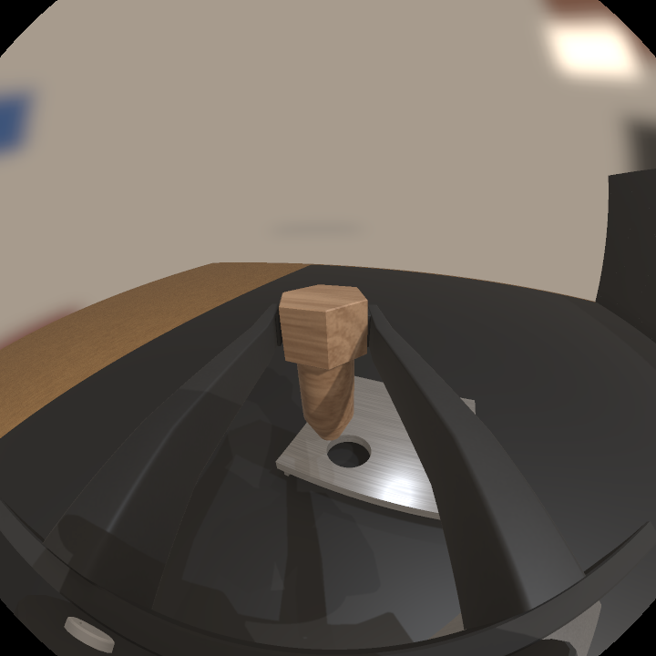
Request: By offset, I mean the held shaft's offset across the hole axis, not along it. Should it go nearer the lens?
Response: No
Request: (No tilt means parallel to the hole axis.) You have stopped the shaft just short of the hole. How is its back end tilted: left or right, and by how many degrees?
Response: Left, 2°
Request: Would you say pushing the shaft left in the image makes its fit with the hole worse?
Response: Yes
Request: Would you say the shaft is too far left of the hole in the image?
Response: Yes
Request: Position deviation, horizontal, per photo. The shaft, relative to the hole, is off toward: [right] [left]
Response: Left
